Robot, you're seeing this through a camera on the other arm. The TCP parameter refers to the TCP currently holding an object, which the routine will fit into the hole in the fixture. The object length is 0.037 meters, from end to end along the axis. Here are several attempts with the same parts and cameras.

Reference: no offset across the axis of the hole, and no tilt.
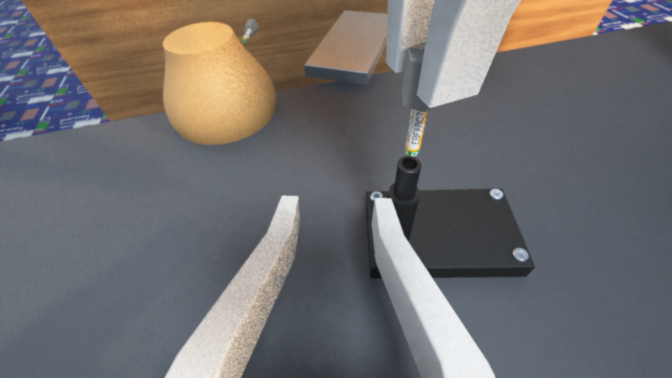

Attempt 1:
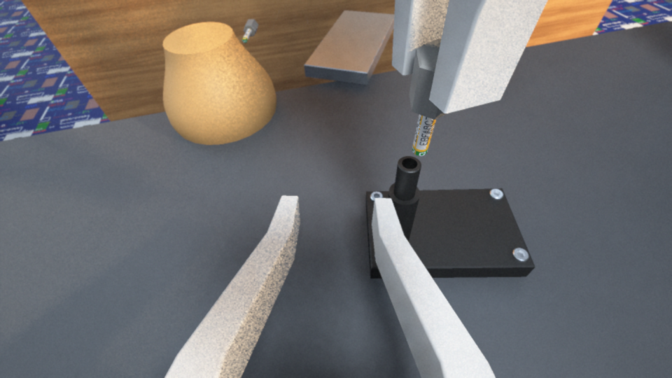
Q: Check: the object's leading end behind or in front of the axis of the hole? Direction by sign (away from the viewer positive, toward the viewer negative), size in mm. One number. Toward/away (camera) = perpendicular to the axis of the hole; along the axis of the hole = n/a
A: -5
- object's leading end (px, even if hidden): (419, 150)
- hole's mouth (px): (409, 163)
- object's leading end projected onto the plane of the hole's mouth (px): (414, 174)

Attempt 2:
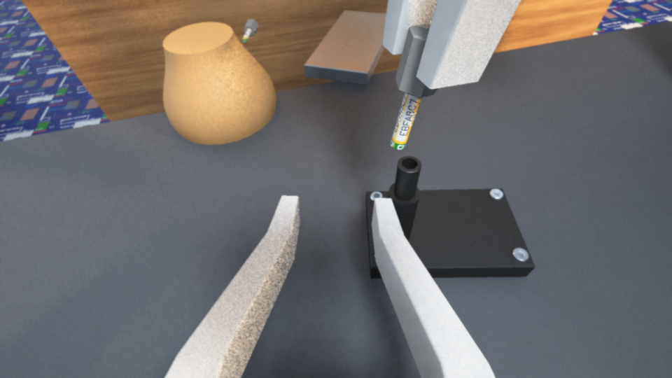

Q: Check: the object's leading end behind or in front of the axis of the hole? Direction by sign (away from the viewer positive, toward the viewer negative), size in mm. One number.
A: -4
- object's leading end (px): (397, 145)
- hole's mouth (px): (409, 163)
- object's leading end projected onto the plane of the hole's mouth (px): (394, 169)

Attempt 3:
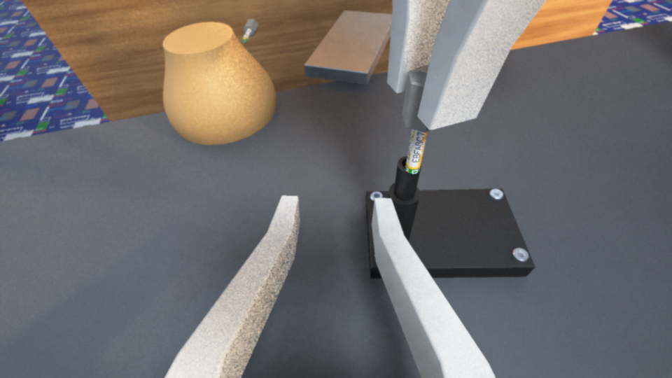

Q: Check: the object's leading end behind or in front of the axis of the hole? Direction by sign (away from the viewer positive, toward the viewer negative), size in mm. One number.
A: -3
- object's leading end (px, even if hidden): (412, 169)
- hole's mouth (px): (409, 163)
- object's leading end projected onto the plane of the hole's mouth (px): (412, 170)

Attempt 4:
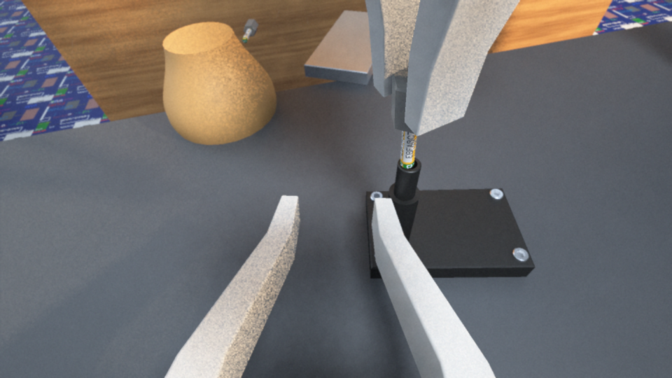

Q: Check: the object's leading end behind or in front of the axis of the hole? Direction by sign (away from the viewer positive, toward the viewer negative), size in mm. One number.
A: -1
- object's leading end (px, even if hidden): (406, 163)
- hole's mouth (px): (409, 163)
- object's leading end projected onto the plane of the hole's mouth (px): (406, 164)

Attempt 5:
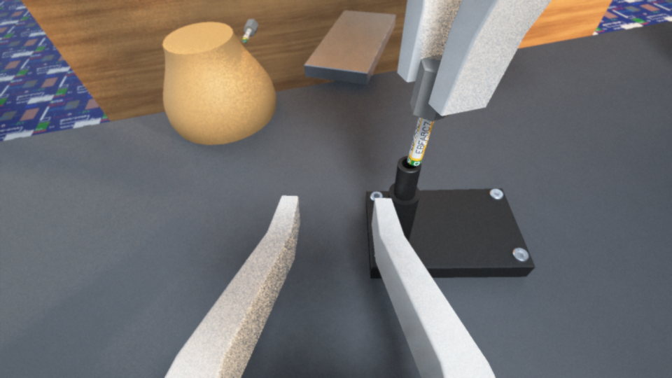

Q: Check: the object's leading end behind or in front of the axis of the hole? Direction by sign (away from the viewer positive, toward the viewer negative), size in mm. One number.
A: 0
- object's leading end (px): (413, 162)
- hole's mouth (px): (409, 163)
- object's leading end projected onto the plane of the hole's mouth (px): (413, 164)

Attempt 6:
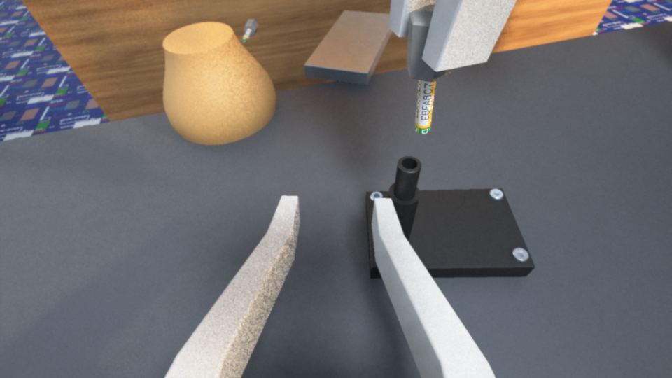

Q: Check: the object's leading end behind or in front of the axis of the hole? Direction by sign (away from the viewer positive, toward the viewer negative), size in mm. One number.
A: 2
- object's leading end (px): (422, 130)
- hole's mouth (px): (409, 163)
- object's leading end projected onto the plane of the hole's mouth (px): (415, 161)

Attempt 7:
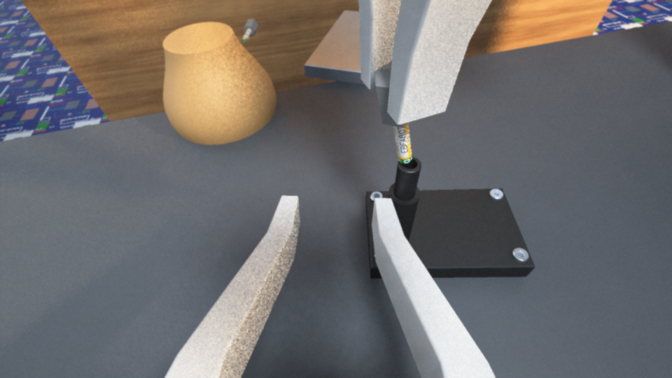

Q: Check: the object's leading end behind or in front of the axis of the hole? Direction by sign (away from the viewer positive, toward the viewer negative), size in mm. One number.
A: 1
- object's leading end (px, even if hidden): (405, 159)
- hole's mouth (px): (409, 163)
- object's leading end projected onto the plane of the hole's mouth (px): (404, 161)
